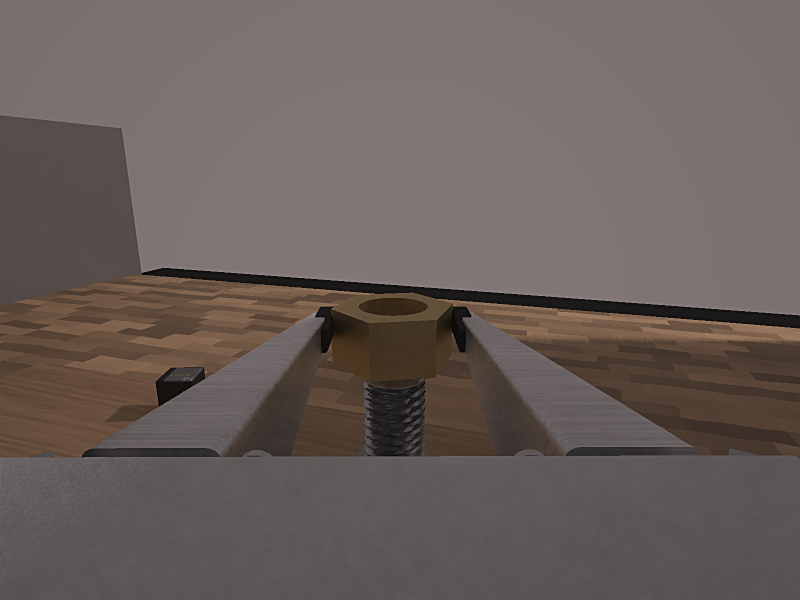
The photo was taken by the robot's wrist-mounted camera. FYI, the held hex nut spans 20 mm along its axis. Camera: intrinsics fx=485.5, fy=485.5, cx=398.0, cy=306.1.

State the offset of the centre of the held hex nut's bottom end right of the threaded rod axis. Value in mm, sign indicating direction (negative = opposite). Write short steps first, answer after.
Leading end at x=393, y=359, threaded rod at x=394, y=373
Gap along the axis ≈ 6.1 mm
Pushed straight on, it lands at x=393, y=374
Its miss has a component of 1.1 px left
Scale that way ≈ 2.68 px/mm
Offset = 1.1 / 2.68 = 0.4 mm
So: -0.4
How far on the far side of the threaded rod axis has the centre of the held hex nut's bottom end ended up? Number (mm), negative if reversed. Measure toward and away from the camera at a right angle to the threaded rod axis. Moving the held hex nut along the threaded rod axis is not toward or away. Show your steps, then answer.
Leading end at x=393, y=359, threaded rod at x=394, y=373
Gap along the axis ≈ 6.1 mm
Pushed straight on, it lands at x=393, y=374
Its miss has a component of 1.8 px closer to the camera
Scale that way ≈ 1.06 px/mm
Offset = 1.8 / 1.06 = 1.7 mm
So: -1.7
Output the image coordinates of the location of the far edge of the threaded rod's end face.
x=394, y=362
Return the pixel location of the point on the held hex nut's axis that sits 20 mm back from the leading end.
x=393, y=307
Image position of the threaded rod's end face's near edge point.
x=394, y=385
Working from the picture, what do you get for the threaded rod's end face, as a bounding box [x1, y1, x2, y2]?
[365, 362, 423, 385]
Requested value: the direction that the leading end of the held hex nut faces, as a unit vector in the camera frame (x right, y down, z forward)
[0.00, 0.97, 0.26]
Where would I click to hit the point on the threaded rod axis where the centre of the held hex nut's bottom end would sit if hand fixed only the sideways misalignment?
x=394, y=357
